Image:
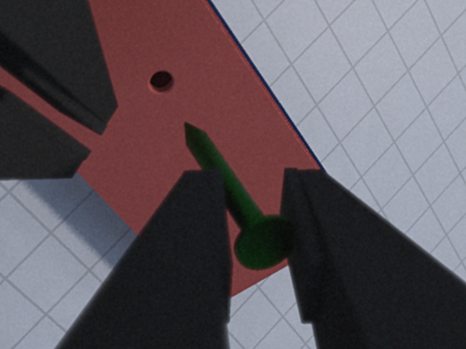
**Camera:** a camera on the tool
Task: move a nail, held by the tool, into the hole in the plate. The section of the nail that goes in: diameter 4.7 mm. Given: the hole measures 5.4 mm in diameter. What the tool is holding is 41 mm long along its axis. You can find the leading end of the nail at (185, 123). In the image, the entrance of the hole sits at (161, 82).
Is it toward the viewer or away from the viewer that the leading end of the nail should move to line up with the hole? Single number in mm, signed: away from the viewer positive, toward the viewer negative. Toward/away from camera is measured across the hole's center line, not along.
-1
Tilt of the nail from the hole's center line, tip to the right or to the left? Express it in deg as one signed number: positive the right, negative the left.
-9
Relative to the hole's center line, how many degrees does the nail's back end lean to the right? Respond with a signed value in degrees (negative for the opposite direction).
9
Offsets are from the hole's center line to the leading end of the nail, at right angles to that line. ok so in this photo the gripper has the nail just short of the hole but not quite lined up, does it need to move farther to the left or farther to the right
farther to the left
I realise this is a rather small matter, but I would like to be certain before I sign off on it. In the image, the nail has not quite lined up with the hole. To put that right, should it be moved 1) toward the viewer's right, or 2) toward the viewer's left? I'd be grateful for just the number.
2
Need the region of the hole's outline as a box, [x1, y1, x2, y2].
[149, 71, 173, 93]
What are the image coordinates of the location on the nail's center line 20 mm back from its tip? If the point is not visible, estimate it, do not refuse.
(220, 175)
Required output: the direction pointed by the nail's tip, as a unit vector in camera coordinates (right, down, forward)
[-0.25, -0.53, 0.81]
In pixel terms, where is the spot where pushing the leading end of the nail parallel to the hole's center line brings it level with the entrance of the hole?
(173, 83)
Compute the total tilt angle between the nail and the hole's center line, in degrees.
10
